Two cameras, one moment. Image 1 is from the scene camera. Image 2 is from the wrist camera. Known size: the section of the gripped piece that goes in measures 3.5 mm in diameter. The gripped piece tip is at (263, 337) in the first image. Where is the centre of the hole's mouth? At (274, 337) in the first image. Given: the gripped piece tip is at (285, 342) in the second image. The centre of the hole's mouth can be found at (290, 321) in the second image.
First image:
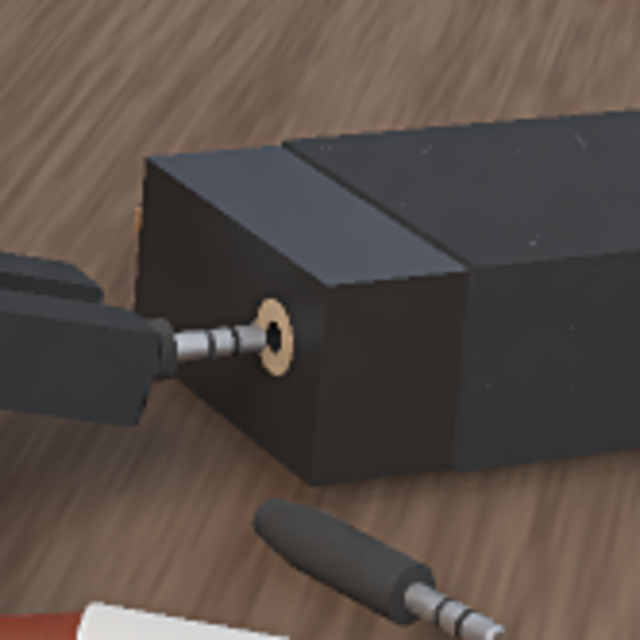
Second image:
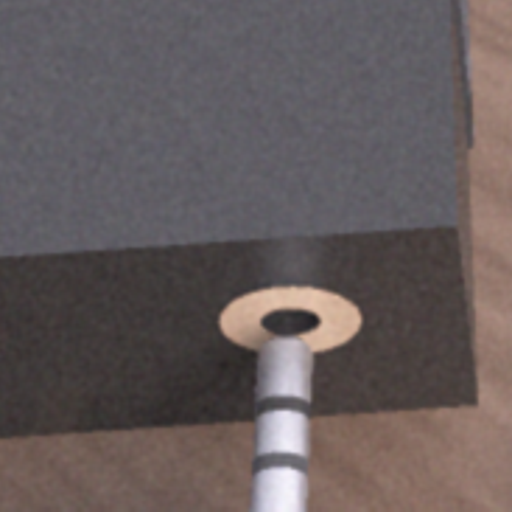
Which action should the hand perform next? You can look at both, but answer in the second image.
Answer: It's lined up and straight, so slide it straight in.
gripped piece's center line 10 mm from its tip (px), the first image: (192, 345)
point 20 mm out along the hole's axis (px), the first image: (132, 353)
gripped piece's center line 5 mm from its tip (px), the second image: (282, 419)
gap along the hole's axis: 1 mm
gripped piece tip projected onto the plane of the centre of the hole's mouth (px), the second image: (286, 321)
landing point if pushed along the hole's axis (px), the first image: (273, 336)
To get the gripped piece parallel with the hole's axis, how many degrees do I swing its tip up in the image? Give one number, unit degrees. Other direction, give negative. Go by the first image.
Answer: -0.1
